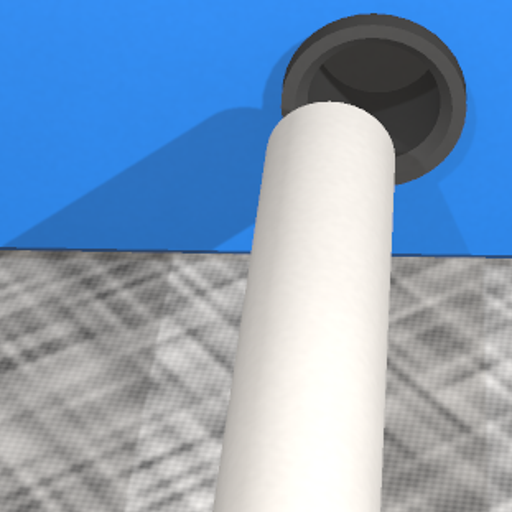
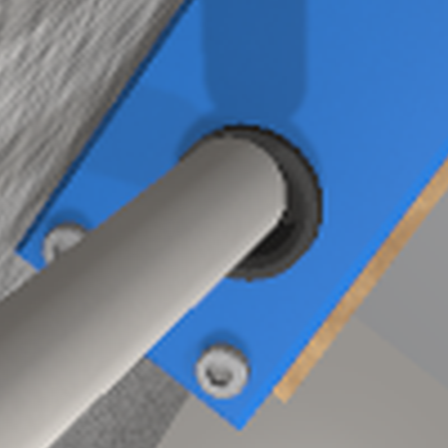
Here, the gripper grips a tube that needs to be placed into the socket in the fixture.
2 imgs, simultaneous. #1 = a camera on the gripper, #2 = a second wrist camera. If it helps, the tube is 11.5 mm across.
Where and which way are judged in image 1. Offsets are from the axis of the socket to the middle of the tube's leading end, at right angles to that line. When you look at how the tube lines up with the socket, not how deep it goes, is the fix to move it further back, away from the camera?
No
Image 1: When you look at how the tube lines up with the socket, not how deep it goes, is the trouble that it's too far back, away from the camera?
Yes
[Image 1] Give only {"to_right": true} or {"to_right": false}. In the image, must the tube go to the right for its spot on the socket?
{"to_right": true}
